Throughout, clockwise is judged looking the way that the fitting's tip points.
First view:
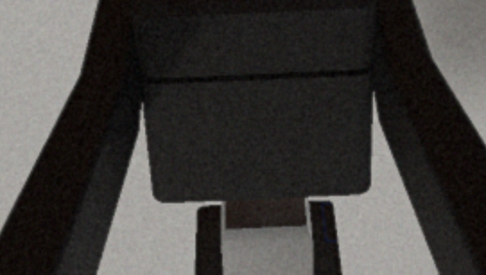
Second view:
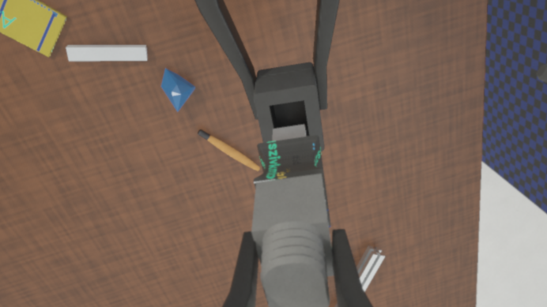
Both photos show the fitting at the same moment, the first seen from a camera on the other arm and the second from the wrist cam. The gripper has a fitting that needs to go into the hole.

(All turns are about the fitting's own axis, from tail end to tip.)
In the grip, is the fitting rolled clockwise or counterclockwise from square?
Counterclockwise

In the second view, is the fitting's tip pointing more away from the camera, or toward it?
Away

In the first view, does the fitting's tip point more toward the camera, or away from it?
Toward
